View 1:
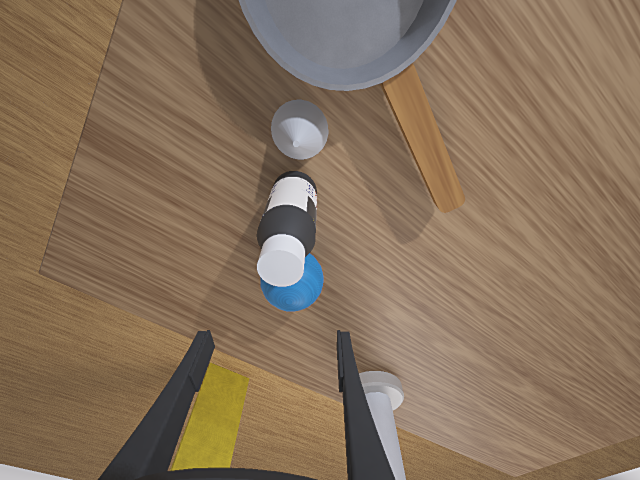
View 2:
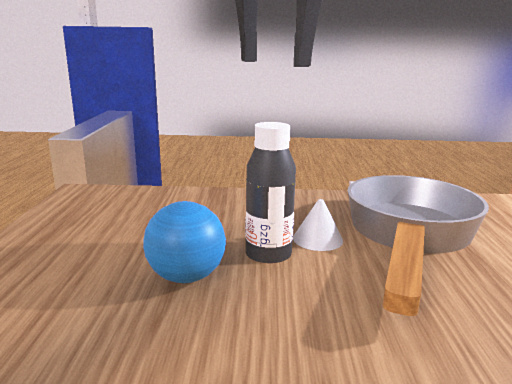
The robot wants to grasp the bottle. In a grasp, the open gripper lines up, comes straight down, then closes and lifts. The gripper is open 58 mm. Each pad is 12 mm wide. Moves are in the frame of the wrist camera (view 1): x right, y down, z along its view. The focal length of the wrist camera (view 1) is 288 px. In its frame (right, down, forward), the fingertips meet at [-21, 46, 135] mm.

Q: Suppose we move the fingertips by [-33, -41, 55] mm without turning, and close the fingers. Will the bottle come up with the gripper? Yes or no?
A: No

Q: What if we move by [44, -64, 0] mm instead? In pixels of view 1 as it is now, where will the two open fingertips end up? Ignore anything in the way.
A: [306, 201] and [430, 201]

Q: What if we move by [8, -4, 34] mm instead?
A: [248, 311] and [347, 311]

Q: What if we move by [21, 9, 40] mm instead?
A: [272, 330] and [368, 330]

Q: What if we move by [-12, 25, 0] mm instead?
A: [188, 391] and [311, 392]

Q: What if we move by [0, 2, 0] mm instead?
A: [213, 341] and [336, 341]

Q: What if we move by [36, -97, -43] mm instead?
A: [276, 81] and [458, 80]

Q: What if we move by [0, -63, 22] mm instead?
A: [228, 209] and [334, 209]

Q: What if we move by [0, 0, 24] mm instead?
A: [229, 323] and [334, 323]
